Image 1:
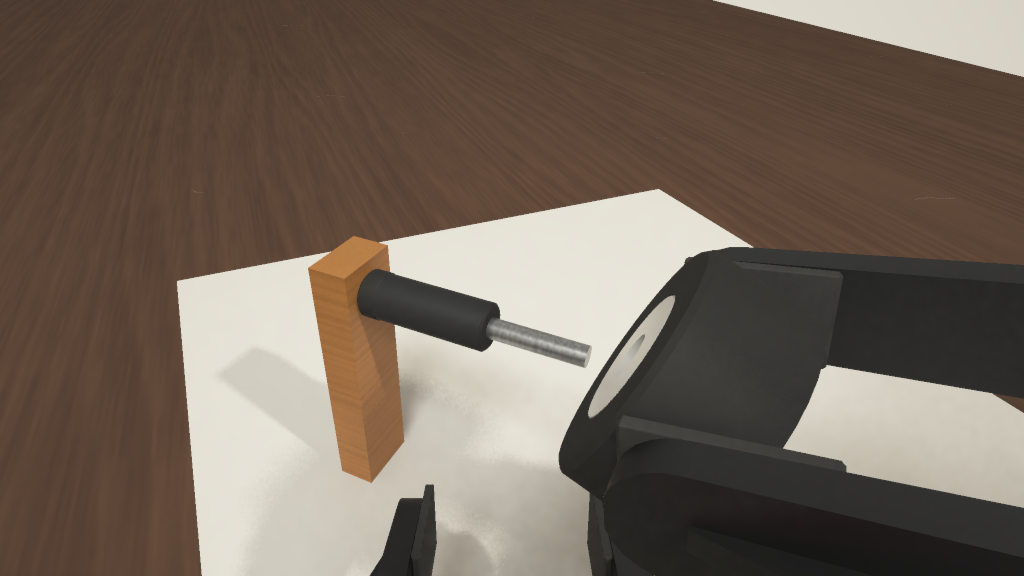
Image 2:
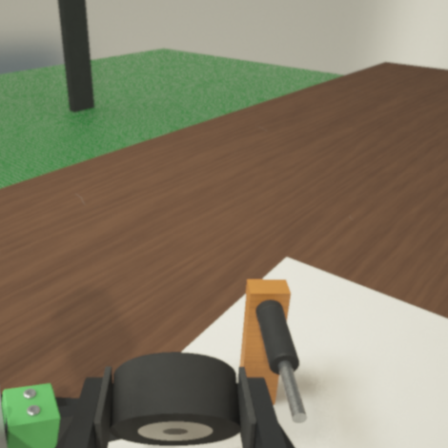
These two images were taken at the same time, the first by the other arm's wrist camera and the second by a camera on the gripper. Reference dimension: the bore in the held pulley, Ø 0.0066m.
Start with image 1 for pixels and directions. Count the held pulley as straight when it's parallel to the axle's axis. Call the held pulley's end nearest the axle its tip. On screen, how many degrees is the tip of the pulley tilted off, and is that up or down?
18°, up

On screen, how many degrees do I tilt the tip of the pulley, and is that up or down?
18°, down

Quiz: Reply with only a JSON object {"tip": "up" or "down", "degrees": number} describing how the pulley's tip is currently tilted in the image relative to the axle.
{"tip": "up", "degrees": 18}

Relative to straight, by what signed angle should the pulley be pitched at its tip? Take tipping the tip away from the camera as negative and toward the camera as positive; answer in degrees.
-16°

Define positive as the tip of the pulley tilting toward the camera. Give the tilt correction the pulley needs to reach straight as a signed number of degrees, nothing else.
-16

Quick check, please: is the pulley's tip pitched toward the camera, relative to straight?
Yes

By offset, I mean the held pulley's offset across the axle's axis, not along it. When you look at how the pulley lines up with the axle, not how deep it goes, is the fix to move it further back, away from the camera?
Yes

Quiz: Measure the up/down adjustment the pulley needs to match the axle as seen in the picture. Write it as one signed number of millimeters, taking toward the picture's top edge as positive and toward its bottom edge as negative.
-2 mm

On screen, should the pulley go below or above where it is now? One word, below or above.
below
